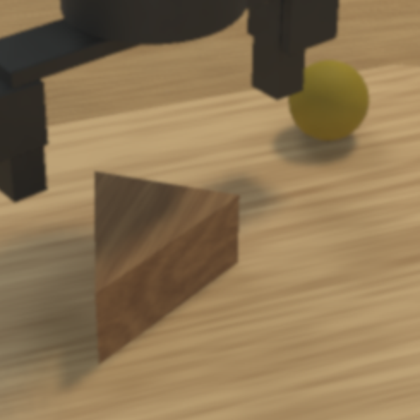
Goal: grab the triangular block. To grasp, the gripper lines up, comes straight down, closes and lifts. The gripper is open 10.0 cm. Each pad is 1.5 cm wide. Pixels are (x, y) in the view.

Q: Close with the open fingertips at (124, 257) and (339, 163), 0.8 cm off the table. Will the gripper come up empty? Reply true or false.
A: true
